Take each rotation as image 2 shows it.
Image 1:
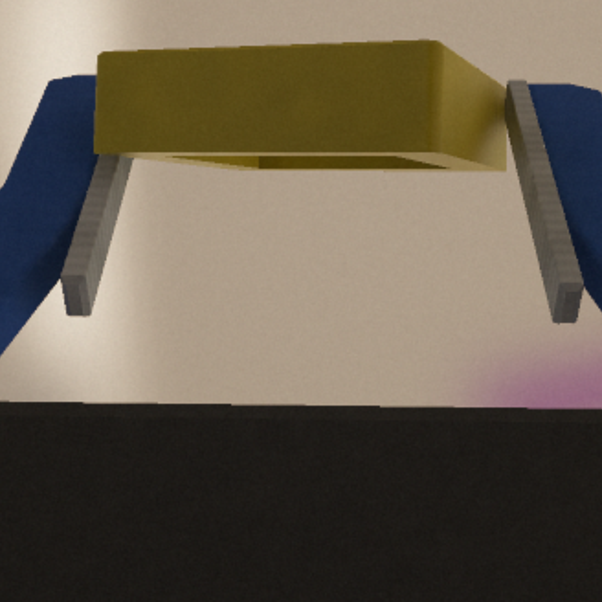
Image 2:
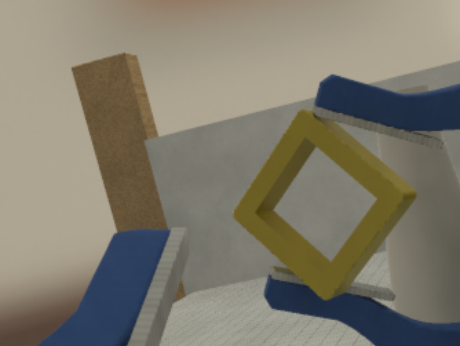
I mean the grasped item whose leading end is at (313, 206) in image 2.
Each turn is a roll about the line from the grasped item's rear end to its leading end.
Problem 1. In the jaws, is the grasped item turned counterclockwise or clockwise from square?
Clockwise
